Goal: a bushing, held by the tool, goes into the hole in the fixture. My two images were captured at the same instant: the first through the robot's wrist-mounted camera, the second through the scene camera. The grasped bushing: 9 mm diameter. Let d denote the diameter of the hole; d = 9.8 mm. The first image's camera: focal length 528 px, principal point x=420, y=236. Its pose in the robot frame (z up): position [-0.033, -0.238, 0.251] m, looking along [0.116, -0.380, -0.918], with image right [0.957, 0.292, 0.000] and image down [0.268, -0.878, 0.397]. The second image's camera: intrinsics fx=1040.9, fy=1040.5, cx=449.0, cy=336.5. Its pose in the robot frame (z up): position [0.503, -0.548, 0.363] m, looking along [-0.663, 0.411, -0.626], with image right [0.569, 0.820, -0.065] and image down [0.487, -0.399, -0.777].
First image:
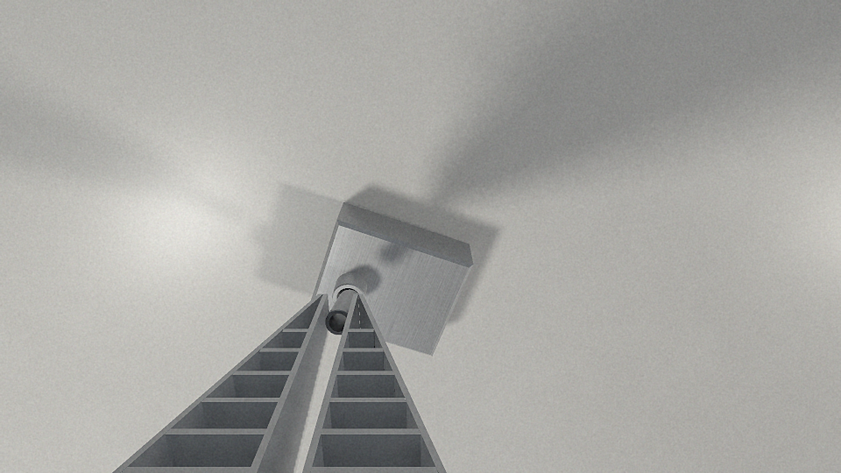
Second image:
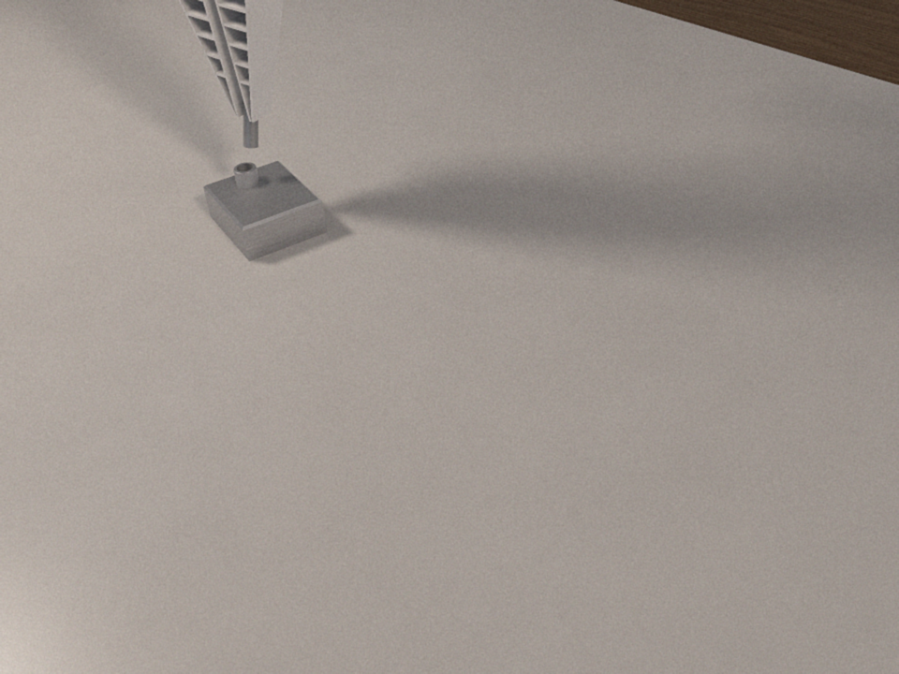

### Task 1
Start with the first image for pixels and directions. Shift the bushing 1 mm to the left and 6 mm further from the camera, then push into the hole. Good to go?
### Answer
Not yet. Tilt the bushing's rear end 4° to the right and 14° further from the camera, pivoting on its tip. Then make that move, and push it straight in.
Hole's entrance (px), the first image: x=348, y=298
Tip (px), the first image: x=349, y=300
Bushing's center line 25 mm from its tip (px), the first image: x=339, y=321
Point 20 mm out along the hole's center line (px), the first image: x=341, y=324
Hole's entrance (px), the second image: x=244, y=167
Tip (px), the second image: x=250, y=146
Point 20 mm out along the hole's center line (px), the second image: x=238, y=137
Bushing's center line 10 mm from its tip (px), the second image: x=250, y=129
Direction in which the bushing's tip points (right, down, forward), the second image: [-0.08, 0.89, 0.46]
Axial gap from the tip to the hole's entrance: 12 mm
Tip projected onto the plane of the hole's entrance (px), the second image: x=254, y=164
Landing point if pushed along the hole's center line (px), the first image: x=353, y=285
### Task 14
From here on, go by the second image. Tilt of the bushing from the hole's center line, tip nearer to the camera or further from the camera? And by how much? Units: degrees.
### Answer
Nearer, 9°
